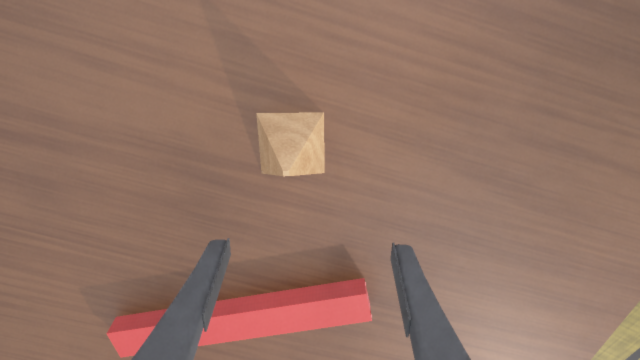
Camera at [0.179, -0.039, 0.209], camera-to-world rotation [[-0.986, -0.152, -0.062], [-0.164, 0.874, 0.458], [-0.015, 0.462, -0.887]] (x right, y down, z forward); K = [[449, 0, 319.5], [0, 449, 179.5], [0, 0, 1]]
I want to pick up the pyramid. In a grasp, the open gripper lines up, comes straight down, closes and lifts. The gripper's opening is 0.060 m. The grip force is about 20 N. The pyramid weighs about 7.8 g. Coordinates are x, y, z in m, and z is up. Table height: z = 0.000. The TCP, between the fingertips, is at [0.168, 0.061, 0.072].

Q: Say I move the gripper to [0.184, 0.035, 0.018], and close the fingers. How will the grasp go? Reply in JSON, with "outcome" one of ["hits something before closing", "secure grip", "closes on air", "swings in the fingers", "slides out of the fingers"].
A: {"outcome": "closes on air"}
